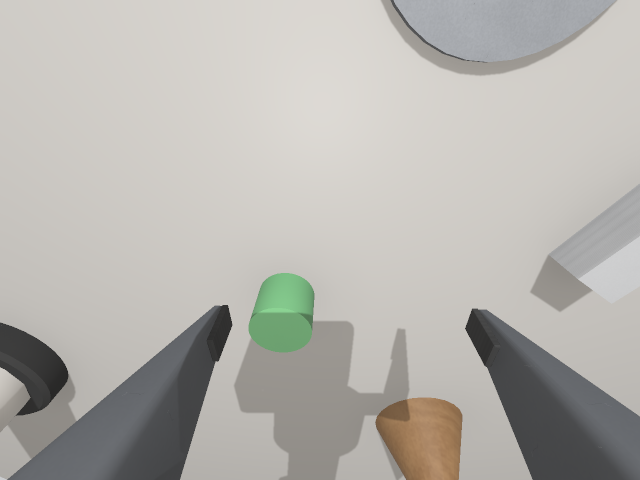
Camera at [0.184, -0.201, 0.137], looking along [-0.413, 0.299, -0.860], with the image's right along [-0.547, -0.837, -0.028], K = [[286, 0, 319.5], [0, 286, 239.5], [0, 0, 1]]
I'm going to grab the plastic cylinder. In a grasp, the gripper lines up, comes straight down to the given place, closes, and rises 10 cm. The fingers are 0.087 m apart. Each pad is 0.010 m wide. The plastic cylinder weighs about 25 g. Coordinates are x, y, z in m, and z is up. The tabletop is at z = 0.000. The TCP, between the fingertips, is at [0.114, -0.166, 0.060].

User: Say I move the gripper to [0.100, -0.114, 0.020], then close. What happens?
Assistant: It's held firmly, and lifts cleanly.

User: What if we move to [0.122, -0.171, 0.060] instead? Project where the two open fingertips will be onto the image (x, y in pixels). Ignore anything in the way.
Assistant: [227, 294] and [475, 297]
